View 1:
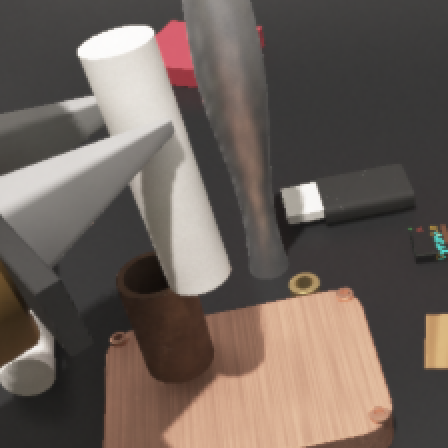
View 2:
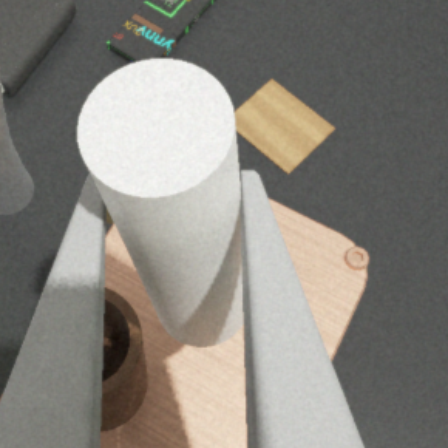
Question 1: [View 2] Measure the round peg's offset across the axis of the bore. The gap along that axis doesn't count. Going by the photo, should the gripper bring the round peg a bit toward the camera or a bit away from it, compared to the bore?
A bit toward the camera, 1.6 mm.

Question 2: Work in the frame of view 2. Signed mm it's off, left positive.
-26.1 mm

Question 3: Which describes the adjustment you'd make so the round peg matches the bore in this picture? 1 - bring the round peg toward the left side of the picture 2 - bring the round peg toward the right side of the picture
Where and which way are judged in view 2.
1

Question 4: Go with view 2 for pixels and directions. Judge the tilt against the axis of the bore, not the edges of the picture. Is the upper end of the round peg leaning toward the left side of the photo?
Yes

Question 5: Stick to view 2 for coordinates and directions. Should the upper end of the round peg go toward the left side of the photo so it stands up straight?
No
